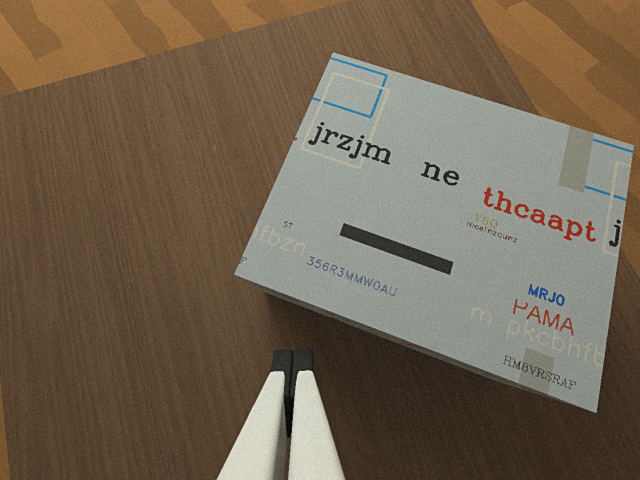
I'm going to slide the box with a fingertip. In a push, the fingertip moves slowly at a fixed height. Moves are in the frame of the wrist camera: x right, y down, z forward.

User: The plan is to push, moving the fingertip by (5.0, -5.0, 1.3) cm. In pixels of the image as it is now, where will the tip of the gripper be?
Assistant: (410, 241)

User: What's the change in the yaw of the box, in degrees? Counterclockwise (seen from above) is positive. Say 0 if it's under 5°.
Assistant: 0

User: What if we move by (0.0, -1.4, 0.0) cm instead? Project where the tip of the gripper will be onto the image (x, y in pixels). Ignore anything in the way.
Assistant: (294, 331)

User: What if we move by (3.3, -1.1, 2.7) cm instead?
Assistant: (368, 323)

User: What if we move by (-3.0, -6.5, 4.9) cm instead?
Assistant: (246, 215)
